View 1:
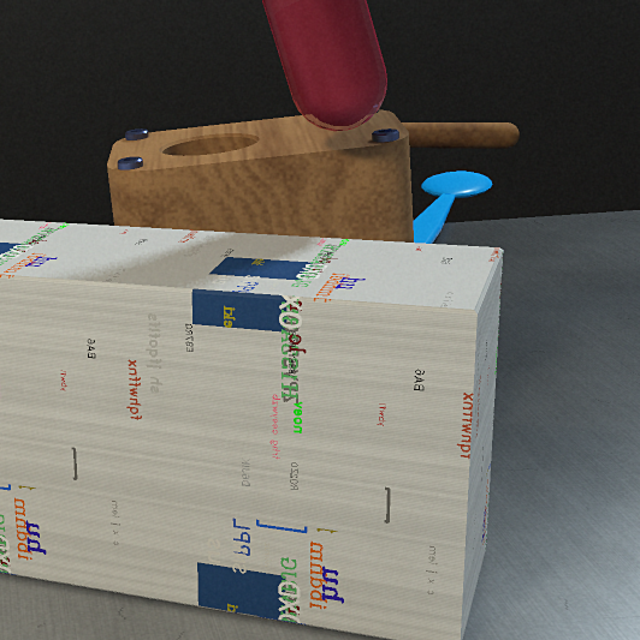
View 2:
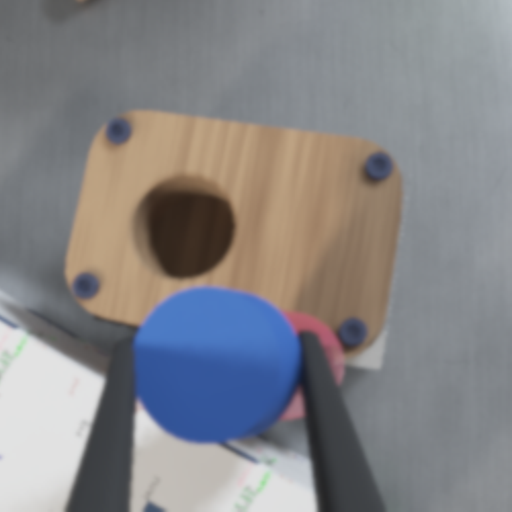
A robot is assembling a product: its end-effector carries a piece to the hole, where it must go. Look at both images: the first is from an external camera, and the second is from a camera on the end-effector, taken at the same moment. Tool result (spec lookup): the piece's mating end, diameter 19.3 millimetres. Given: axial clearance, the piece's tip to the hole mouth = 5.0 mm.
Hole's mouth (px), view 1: [208, 144]
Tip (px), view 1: [351, 126]
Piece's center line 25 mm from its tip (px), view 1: [316, 10]
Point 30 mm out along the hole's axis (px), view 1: [195, 9]
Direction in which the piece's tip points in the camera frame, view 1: [0.35, 0.88, 0.32]
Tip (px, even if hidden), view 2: [305, 364]
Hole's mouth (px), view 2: [182, 226]
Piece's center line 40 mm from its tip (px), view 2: [224, 365]
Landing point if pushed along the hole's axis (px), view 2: [307, 365]
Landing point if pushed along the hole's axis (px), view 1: [353, 150]

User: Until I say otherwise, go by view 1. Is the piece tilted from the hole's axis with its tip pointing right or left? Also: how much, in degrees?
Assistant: Right, 12°

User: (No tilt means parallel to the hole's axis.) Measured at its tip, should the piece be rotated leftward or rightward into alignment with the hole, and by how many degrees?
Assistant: Leftward, 12°

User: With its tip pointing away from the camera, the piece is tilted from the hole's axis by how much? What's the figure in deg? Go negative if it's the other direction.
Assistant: 4

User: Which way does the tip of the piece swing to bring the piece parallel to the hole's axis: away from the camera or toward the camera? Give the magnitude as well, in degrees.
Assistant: Toward, 4°

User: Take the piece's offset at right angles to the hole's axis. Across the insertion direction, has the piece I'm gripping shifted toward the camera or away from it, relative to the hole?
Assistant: It has shifted toward the camera.

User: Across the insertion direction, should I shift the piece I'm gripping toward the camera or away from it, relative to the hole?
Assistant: I should shift it away from the camera.

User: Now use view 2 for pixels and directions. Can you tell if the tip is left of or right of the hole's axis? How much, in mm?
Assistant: Right, 24 mm

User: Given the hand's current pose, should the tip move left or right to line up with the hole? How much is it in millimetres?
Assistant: Left, 24 mm
